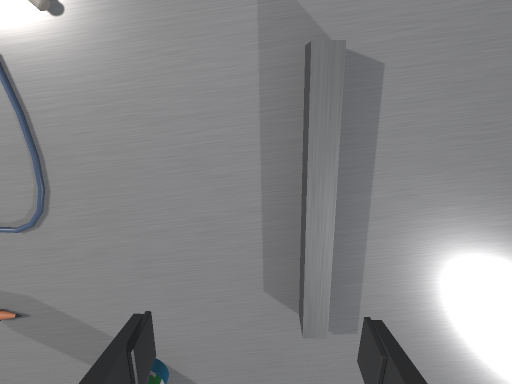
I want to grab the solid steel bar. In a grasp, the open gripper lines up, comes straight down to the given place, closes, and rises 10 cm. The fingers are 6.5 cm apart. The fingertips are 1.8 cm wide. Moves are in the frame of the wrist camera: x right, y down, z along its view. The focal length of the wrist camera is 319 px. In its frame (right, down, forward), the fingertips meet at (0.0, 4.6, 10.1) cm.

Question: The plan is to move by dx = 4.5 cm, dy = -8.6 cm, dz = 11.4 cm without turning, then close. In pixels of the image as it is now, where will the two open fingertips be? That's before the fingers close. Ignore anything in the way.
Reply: (274, 131) and (371, 133)

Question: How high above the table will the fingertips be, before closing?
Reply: 3.2 cm

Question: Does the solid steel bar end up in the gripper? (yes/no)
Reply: no

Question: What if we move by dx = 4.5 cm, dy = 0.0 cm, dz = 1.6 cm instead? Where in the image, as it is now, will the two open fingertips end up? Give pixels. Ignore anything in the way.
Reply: (289, 314) and (467, 318)

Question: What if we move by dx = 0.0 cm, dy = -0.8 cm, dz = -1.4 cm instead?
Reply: (137, 327) and (377, 333)

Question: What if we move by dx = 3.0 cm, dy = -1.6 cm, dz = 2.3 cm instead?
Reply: (249, 266) and (416, 270)
